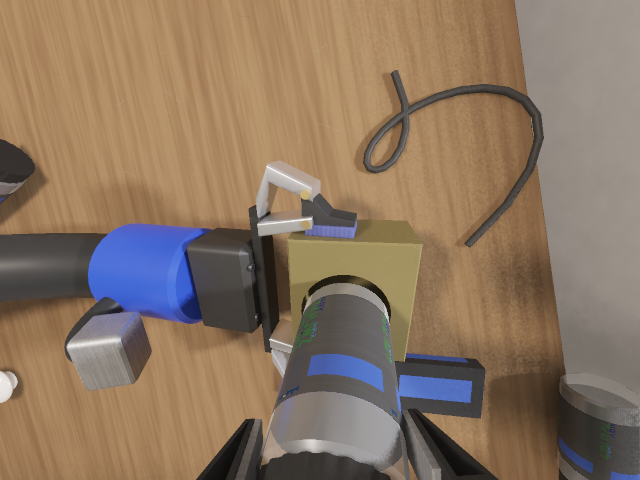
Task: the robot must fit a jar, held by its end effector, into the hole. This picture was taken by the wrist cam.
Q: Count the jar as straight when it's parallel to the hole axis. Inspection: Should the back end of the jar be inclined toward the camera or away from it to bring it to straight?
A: The back end should be inclined 2° toward the camera.
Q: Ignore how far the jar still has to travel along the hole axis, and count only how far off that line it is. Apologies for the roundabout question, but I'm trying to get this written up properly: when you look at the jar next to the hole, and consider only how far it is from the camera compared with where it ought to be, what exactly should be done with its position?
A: Move it farther from the camera
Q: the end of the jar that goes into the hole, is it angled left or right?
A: right
